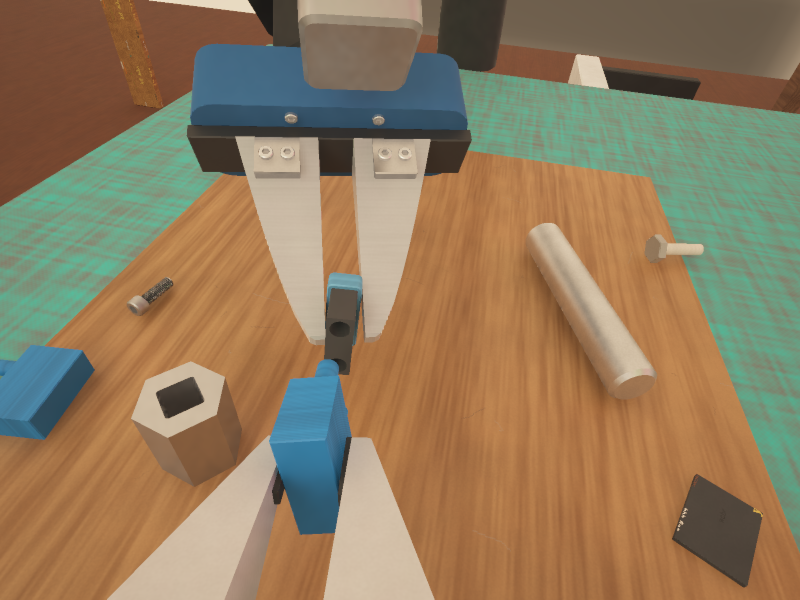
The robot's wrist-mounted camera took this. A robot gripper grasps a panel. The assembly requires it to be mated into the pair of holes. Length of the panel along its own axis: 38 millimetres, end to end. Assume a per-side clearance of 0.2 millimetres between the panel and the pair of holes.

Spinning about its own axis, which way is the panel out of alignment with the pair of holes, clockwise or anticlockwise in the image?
It's out anticlockwise.
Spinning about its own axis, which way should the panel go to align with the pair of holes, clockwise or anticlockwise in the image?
It should go clockwise.
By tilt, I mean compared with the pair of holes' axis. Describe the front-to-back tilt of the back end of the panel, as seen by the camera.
Leaning toward the camera
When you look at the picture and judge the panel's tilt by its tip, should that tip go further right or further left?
The tip should go further left.
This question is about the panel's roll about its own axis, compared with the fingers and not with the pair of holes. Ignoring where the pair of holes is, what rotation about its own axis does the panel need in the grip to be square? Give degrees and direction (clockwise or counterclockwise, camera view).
7° clockwise
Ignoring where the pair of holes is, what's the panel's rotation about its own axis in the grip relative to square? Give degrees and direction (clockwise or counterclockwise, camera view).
7° counterclockwise
